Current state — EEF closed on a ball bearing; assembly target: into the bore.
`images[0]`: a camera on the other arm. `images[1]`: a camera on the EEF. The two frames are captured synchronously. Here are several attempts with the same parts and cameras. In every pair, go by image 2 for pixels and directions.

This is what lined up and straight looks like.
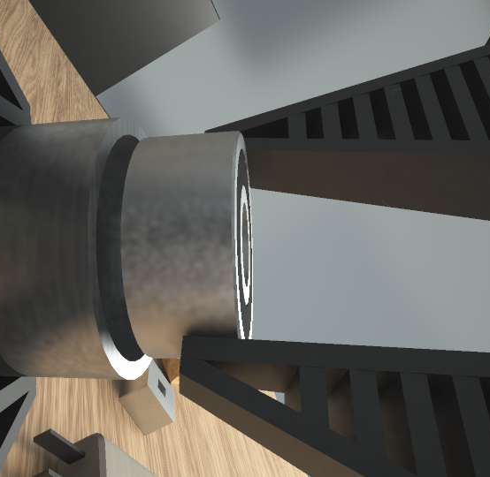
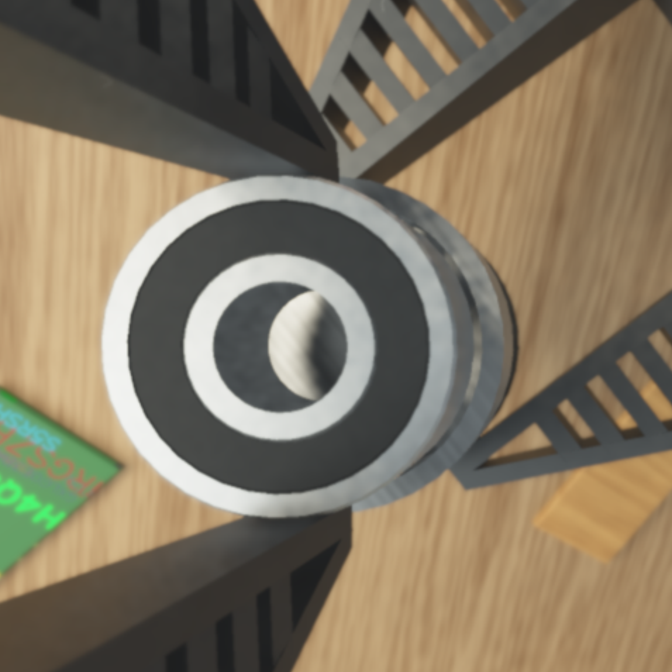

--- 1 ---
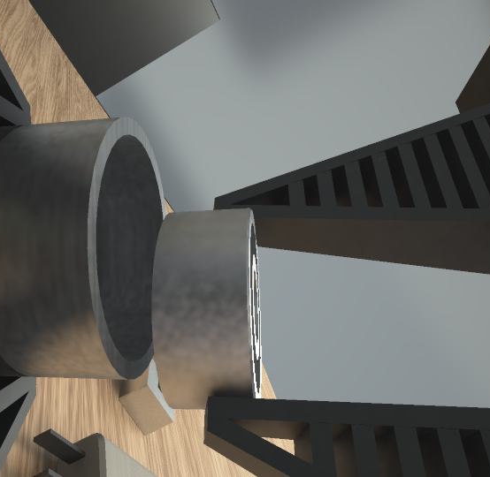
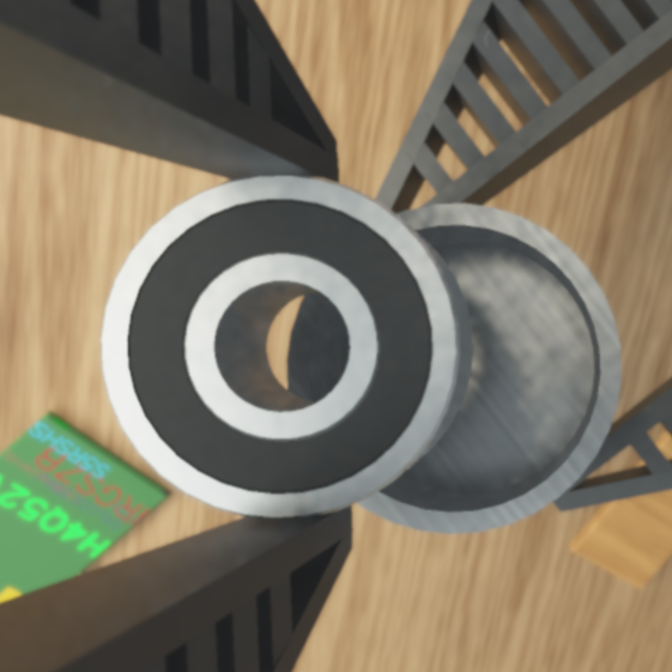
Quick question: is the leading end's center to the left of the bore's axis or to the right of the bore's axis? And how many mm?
left, 12.1 mm
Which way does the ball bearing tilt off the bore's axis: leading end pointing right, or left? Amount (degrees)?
0°
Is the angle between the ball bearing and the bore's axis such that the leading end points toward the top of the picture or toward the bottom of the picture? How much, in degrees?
up, 1°

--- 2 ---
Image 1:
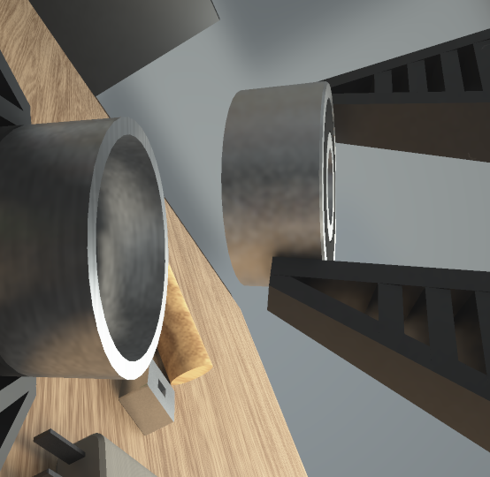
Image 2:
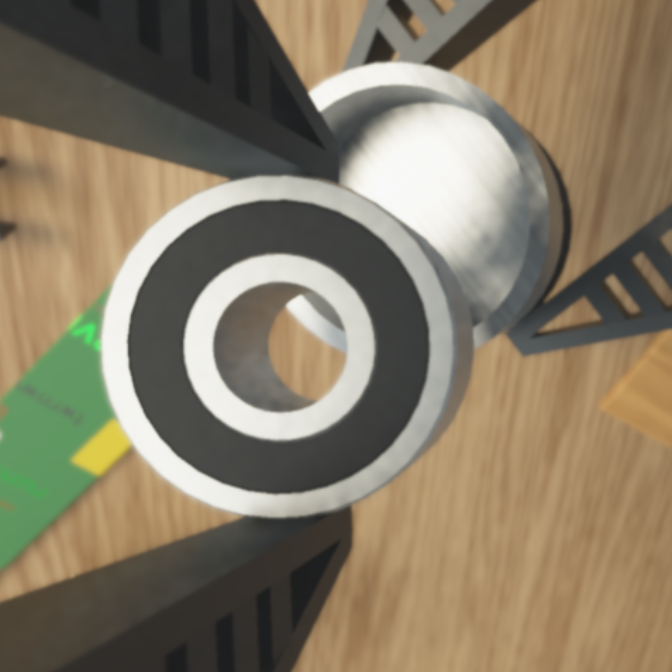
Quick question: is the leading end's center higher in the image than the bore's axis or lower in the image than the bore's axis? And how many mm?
lower, 12.0 mm
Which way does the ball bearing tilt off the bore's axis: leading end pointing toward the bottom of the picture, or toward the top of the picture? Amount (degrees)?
down, 6°
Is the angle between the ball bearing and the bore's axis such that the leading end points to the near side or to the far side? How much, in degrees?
far side, 7°

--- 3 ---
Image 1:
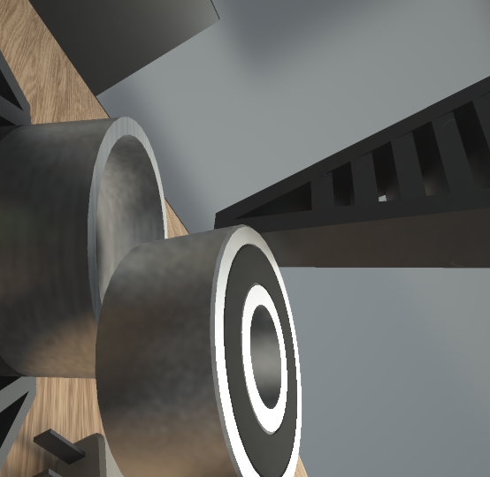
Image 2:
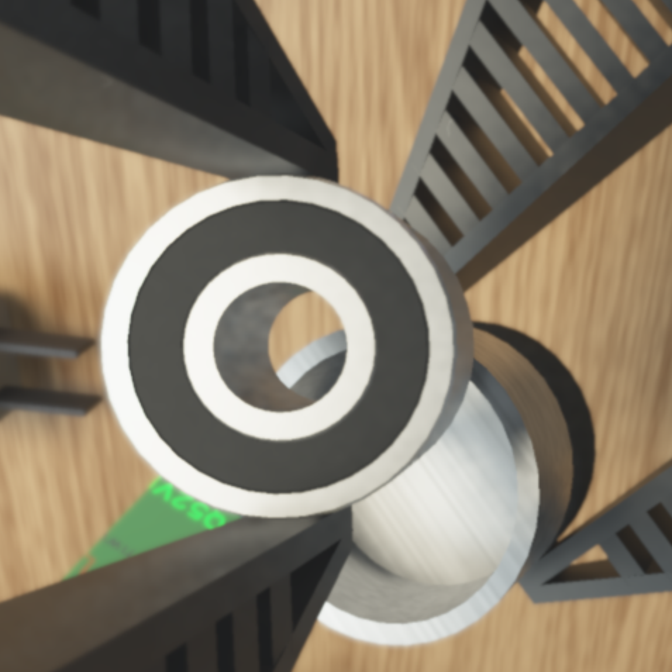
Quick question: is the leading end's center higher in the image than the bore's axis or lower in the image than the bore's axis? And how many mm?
higher, 14.8 mm
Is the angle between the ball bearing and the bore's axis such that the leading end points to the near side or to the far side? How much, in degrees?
far side, 16°
